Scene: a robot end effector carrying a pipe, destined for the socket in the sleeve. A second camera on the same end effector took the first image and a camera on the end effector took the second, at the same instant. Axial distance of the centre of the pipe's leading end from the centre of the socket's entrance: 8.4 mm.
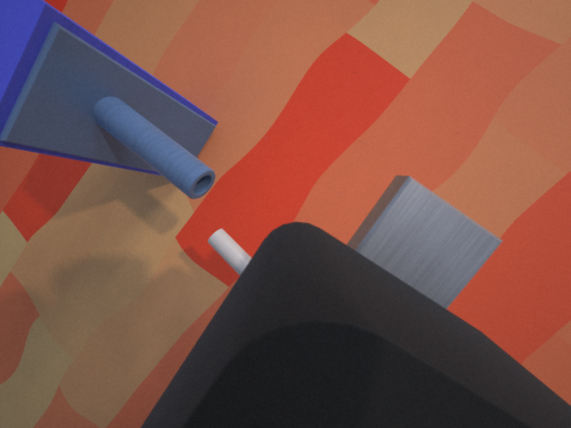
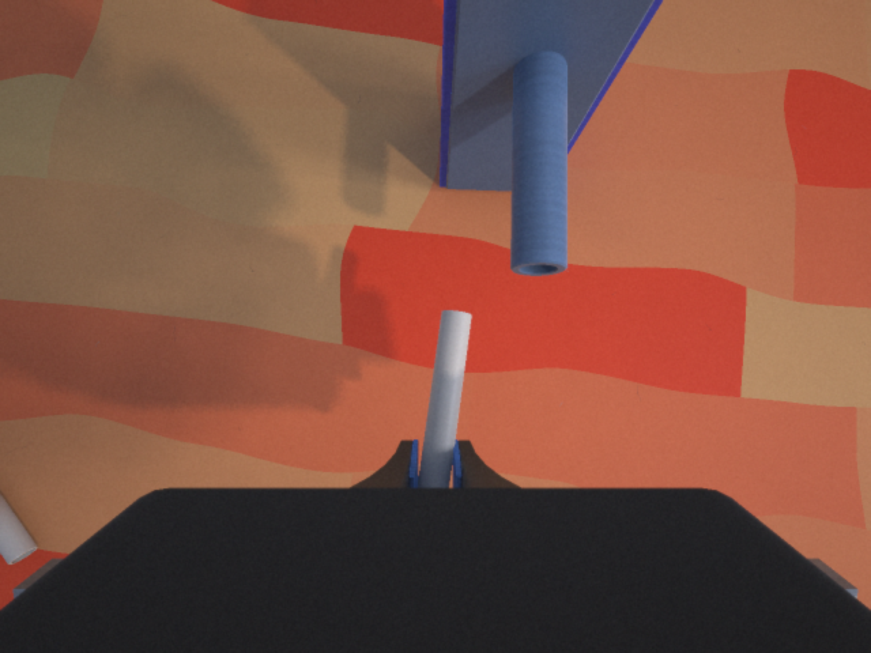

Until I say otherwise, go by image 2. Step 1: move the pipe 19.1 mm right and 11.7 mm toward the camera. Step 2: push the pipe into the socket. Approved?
No. Swing the pipe's tail end 6° right, pivoting on its tip. Then make that move, and slide it straight in.

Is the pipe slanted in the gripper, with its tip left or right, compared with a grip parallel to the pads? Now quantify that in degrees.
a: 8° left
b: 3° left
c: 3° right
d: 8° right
d

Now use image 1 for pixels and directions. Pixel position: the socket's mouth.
(203, 185)

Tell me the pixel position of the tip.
(215, 235)

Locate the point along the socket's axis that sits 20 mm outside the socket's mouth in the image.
(247, 220)

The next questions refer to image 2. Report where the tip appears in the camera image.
(456, 313)

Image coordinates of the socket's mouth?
(538, 269)

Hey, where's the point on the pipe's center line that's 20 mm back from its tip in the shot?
(446, 391)

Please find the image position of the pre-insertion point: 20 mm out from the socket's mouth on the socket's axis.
(537, 359)

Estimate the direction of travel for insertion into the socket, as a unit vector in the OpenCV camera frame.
[0.04, -0.99, 0.11]

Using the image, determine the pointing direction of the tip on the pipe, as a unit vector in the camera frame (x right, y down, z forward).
[0.14, -0.98, 0.12]

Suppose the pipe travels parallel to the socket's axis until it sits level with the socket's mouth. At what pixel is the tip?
(457, 281)

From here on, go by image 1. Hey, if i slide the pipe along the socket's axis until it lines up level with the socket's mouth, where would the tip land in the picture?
(200, 223)

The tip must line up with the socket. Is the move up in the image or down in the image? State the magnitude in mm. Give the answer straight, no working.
11.4 mm up

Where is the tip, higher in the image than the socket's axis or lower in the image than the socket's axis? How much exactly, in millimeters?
11.4 mm lower
